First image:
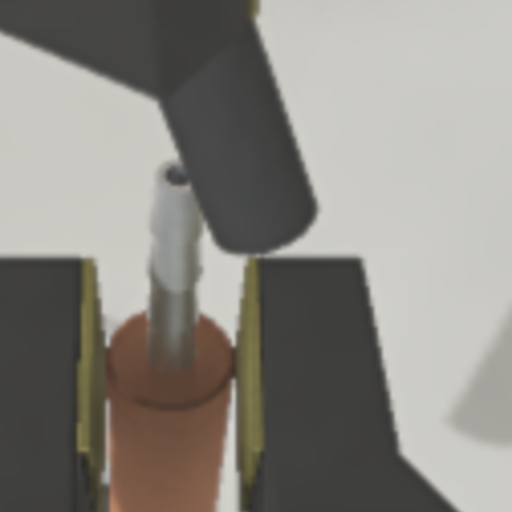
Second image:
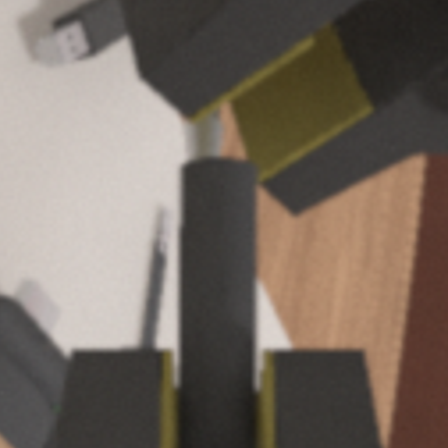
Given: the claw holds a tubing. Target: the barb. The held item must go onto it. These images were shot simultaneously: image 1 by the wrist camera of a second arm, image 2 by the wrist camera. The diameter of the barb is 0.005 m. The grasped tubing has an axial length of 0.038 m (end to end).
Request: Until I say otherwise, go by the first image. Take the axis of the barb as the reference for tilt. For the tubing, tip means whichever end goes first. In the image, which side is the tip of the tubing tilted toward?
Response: Right
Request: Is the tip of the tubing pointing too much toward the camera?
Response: Yes
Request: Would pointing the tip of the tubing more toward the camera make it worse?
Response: Yes
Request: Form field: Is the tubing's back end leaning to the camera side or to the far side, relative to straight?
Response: The back end leans 14° to the far side.
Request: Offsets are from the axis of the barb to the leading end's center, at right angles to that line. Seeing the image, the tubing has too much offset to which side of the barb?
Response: The right
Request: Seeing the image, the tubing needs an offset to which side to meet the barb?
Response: The left
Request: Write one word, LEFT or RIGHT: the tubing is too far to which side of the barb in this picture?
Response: RIGHT
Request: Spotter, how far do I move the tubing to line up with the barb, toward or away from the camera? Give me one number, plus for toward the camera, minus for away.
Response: -6.3 mm
